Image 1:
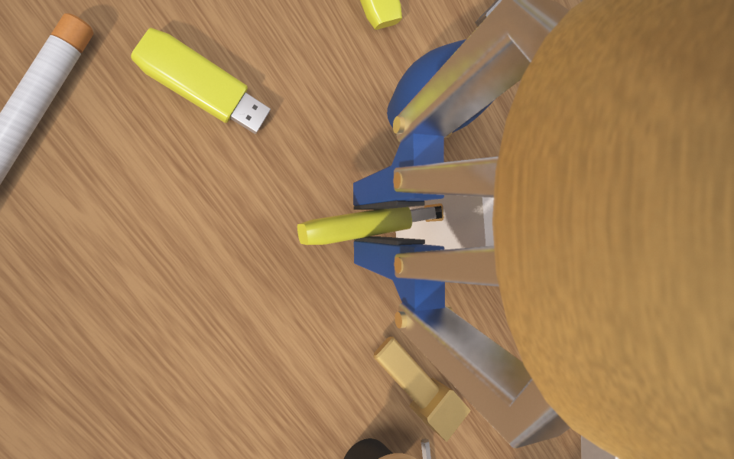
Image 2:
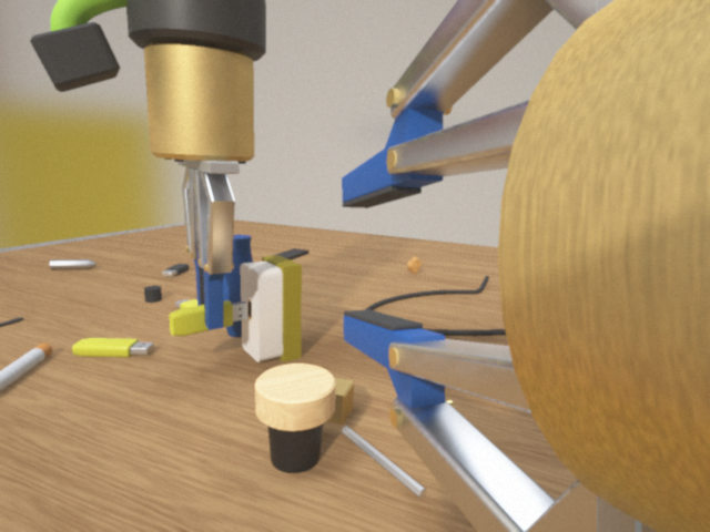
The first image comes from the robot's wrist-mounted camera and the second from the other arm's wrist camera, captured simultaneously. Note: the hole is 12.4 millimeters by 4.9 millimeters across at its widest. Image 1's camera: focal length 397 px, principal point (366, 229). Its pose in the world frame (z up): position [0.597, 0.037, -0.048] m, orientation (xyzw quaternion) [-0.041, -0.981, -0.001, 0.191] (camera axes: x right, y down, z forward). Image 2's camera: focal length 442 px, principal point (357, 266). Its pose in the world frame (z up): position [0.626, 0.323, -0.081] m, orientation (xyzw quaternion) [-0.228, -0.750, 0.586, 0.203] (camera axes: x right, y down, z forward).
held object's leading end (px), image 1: (427, 212)
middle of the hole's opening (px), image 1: (433, 212)
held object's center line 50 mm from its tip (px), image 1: (307, 233)
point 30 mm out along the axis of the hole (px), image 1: (364, 218)
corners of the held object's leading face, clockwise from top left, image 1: (419, 207), (435, 206), (436, 218), (421, 218)
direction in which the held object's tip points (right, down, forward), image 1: [0.91, -0.16, 0.37]
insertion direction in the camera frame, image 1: [0.92, -0.08, 0.37]
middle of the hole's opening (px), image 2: (249, 309)
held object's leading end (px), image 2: (246, 309)
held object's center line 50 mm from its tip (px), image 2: (174, 324)
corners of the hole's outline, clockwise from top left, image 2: (248, 300), (251, 301), (251, 318), (248, 316)
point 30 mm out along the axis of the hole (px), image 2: (207, 316)
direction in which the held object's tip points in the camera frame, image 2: [0.76, -0.12, 0.63]
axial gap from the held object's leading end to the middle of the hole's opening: 2.6 mm
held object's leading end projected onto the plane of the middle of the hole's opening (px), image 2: (249, 309)
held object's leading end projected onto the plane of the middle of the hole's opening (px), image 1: (433, 212)
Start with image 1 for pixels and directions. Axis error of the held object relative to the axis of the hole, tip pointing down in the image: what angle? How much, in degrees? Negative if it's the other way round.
-5
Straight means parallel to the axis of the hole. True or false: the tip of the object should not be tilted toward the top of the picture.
True
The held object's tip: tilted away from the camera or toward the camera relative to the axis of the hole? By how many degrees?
0°
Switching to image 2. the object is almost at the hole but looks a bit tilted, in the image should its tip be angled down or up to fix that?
its tip should be angled down.
